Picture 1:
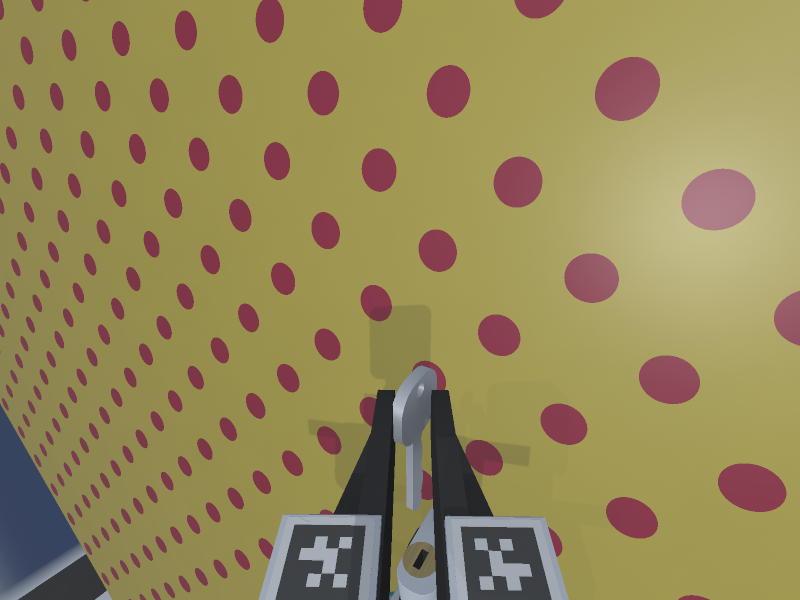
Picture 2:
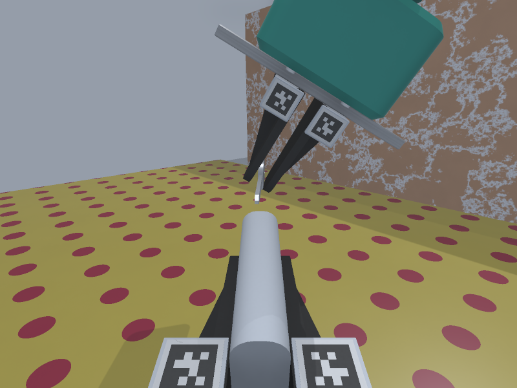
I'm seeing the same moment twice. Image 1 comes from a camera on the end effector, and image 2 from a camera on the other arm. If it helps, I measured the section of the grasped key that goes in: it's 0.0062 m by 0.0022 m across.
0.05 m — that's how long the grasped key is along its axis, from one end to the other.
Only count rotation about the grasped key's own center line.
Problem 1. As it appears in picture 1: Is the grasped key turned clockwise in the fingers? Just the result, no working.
yes
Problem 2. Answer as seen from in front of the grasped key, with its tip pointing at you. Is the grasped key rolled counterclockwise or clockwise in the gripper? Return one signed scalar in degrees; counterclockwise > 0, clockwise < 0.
29
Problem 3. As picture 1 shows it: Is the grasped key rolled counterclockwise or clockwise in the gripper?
clockwise
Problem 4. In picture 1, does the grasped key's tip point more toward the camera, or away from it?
away
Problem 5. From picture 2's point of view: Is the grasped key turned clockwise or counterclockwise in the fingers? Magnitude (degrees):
29° counterclockwise
